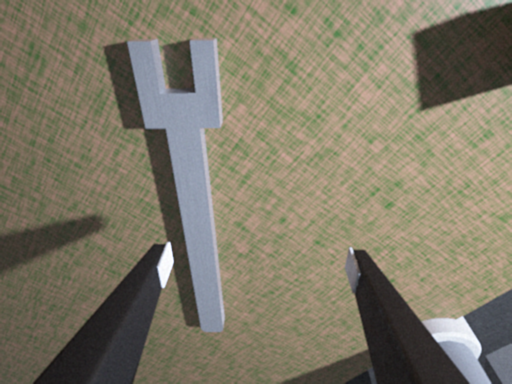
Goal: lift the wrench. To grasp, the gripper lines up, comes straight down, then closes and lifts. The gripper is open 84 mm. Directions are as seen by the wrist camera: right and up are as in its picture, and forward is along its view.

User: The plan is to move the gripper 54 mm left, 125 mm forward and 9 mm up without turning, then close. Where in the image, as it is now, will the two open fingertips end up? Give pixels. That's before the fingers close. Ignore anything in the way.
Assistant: (149, 214) and (244, 216)

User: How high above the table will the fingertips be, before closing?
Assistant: 5 mm

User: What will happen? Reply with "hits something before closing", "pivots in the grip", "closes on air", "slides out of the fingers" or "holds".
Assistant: holds

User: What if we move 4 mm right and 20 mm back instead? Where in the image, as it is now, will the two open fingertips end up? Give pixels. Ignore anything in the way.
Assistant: (167, 261) and (370, 267)

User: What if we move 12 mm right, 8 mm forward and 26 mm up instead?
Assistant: (198, 197) and (365, 202)

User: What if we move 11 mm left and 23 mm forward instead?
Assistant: (163, 244) and (314, 248)

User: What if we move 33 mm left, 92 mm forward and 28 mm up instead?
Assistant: (161, 192) and (269, 195)

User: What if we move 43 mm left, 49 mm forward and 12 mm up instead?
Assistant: (125, 218) and (255, 222)

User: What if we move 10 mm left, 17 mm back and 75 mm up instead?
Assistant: (136, 84) and (334, 88)
